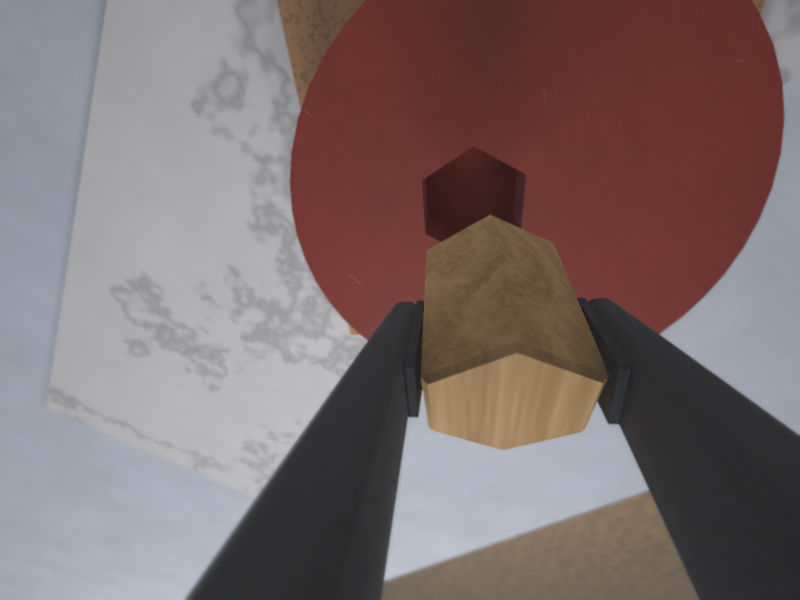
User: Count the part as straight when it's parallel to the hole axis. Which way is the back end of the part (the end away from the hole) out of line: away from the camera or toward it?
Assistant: Away from the camera
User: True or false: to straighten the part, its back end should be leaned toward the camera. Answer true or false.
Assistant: true
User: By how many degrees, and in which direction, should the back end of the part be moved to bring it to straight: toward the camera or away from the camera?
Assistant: 9°, toward the camera
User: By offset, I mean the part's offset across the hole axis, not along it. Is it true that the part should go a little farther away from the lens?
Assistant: No
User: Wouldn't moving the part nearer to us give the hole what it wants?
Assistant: Yes
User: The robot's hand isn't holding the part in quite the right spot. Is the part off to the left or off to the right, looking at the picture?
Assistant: It's off to the right.
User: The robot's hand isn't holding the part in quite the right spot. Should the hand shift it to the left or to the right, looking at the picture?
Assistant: It should shift it to the left.
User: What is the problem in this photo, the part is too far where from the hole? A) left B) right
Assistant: B
